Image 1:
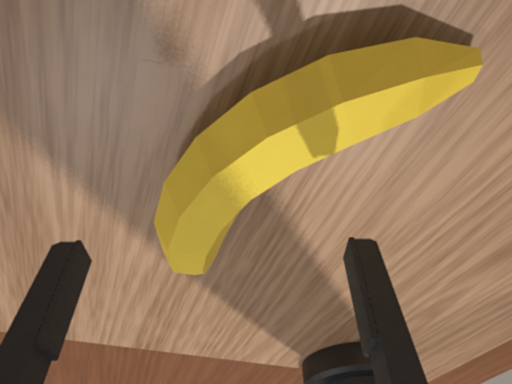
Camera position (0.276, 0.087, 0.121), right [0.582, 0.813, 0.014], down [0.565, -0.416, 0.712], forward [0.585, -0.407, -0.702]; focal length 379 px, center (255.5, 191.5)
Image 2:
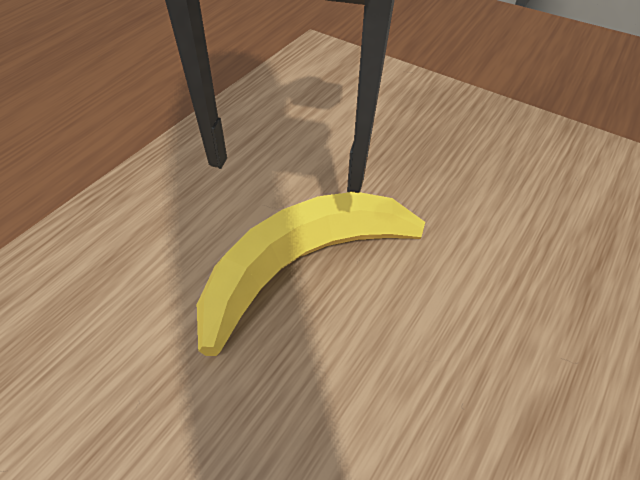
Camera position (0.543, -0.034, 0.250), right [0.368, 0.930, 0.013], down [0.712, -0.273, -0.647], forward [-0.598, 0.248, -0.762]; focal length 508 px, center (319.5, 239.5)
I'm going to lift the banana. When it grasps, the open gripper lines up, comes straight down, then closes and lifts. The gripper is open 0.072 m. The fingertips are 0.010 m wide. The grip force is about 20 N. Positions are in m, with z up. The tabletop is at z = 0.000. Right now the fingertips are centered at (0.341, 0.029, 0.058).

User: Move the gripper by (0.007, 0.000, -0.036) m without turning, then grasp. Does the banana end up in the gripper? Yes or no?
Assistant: No
